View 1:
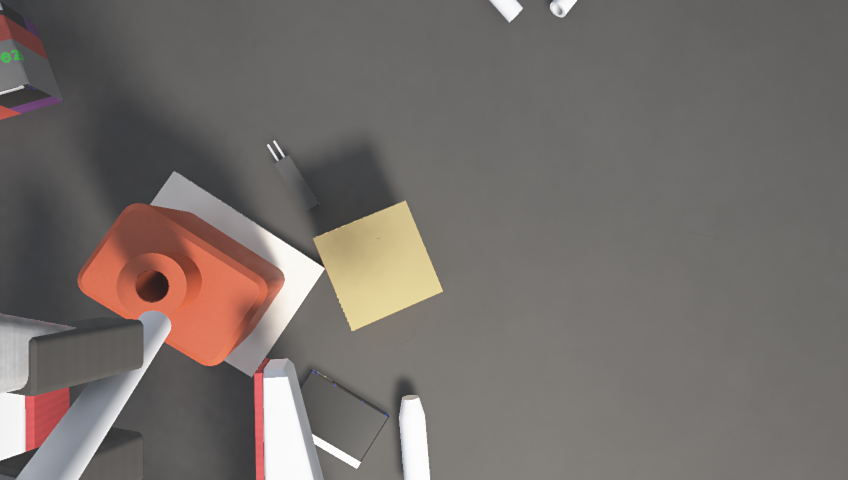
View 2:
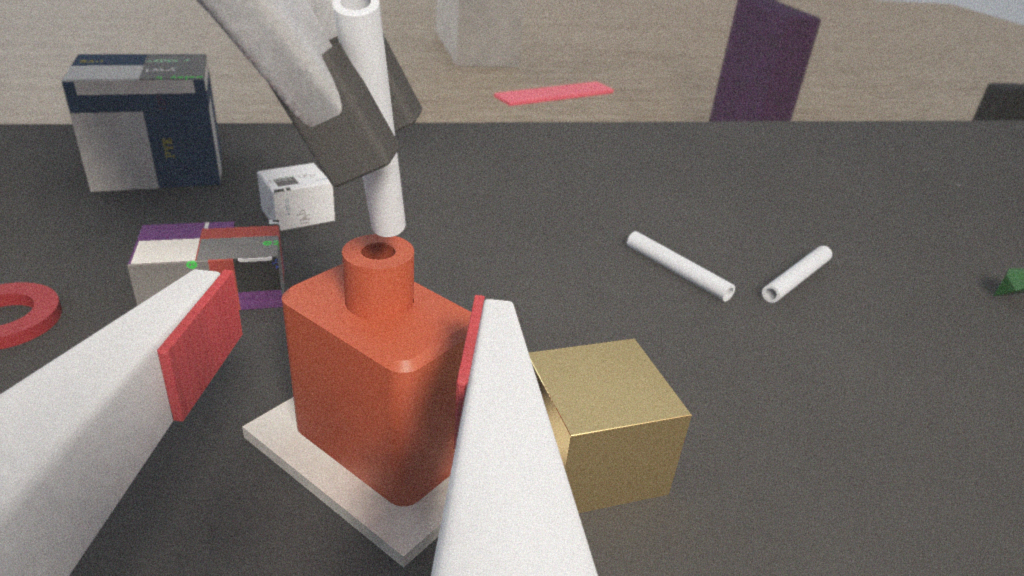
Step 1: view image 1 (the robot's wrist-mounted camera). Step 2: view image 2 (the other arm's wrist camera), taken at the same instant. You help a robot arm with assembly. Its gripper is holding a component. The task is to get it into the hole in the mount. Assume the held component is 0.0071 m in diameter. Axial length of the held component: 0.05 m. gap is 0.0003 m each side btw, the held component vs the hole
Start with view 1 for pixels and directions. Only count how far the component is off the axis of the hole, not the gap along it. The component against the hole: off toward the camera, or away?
toward the camera

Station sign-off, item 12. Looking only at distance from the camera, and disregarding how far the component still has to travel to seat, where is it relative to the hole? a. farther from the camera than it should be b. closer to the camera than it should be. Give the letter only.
b

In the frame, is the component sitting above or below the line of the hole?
Below

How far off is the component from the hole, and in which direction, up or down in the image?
9 mm down

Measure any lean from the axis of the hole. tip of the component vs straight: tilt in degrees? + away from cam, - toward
-7.0°

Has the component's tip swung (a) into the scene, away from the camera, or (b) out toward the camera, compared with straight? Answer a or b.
b

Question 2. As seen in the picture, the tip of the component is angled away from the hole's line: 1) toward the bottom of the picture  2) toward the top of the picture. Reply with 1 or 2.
2

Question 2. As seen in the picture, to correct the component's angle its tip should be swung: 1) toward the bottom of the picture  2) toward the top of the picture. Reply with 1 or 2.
1
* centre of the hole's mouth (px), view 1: [151, 286]
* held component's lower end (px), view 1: [154, 324]
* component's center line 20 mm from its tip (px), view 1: [118, 377]
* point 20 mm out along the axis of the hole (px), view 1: [116, 294]
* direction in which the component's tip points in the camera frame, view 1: [-0.13, -0.35, 0.93]
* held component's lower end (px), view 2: [388, 224]
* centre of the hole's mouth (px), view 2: [378, 250]
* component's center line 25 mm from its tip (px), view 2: [374, 131]
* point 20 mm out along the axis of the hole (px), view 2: [376, 169]
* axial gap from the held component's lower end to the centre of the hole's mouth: 11 mm
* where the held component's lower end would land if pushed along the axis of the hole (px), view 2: [389, 270]
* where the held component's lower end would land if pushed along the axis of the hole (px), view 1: [170, 317]

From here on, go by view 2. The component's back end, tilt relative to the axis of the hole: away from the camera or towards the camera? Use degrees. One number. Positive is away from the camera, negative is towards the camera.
-19.6

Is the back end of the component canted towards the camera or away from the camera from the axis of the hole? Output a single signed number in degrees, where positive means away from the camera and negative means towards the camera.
-19.6
